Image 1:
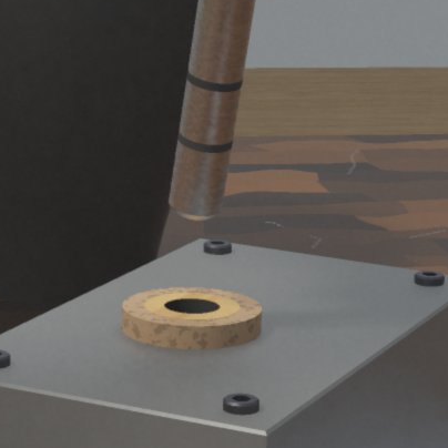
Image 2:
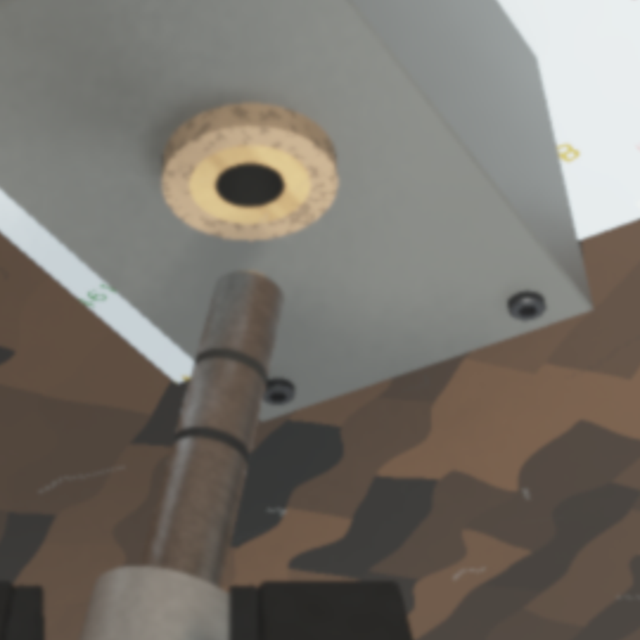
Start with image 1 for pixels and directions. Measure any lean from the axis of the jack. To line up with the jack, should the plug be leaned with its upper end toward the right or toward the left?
Its upper end should be leaned toward the left.

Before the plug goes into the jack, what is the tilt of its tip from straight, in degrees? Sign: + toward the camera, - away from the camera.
-11°

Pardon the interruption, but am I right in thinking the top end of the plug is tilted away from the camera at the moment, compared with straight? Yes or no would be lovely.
No
